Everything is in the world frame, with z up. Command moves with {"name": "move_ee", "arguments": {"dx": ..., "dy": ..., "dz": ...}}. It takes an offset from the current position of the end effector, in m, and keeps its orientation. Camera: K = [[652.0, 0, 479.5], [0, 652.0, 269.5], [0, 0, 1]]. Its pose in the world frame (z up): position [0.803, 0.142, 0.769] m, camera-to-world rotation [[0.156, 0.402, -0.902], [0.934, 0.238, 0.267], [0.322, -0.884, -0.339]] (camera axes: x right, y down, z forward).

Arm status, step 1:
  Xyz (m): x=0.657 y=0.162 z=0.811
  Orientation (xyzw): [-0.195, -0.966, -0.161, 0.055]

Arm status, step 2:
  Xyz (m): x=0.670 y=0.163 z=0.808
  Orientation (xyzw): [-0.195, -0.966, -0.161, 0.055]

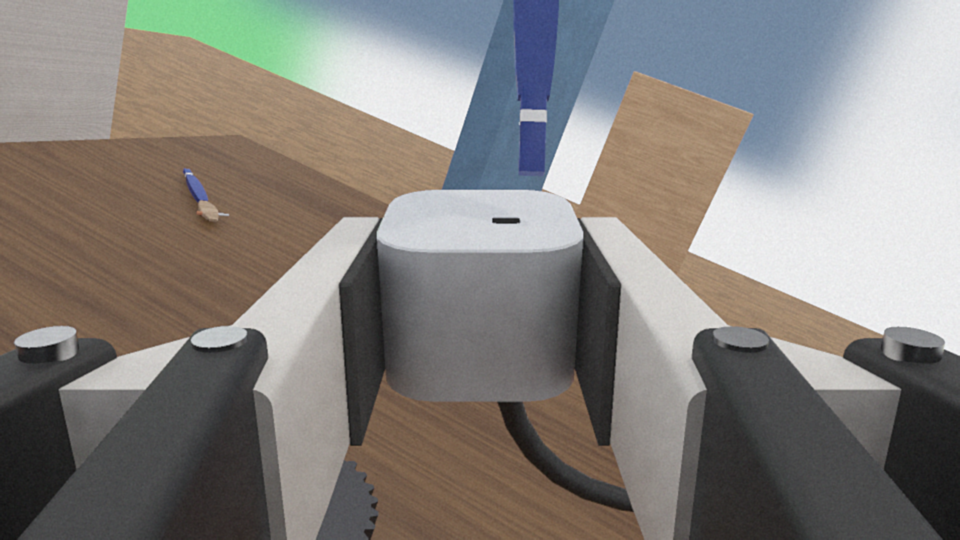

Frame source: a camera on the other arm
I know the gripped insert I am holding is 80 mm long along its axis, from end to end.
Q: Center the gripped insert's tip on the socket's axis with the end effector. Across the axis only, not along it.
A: {"name": "move_ee", "arguments": {"dx": -0.001, "dy": -0.004, "dz": -0.001}}

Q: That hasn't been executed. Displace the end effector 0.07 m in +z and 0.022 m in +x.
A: {"name": "move_ee", "arguments": {"dx": 0.022, "dy": 0.000, "dz": 0.070}}

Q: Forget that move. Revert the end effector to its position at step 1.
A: {"name": "move_ee", "arguments": {"dx": -0.013, "dy": -0.001, "dz": 0.003}}
